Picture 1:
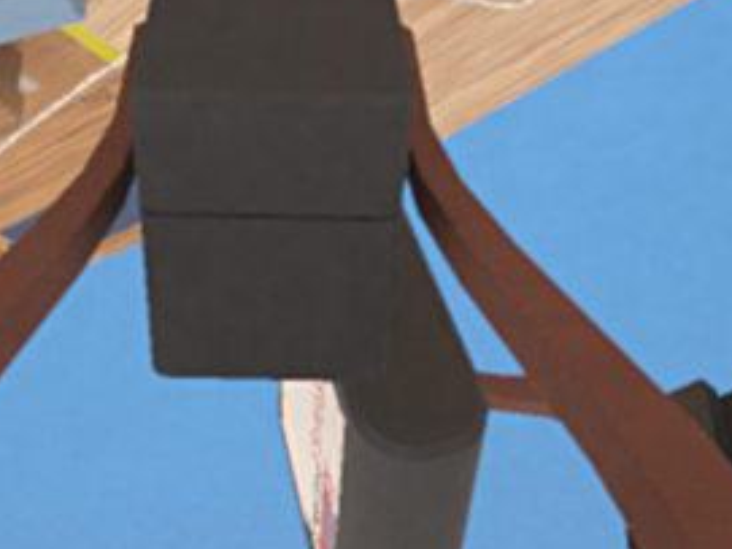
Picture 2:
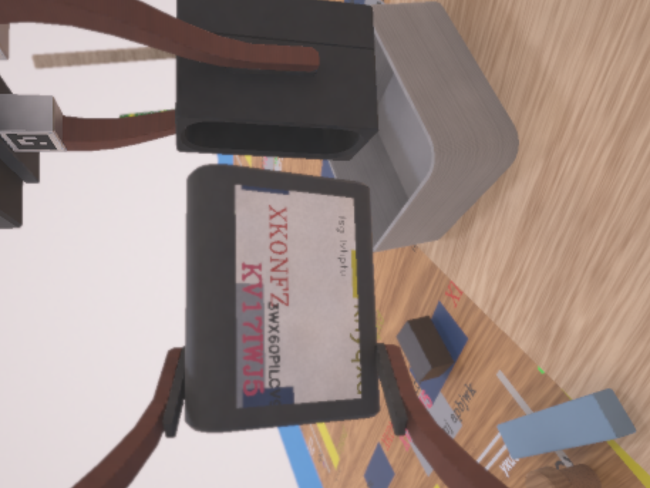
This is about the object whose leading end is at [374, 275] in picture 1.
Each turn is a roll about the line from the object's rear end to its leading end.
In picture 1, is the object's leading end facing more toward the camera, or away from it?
toward
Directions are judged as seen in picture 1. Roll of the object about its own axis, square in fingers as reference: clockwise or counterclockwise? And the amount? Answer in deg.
25° counterclockwise
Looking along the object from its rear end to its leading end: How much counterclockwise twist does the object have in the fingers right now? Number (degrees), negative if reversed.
-25
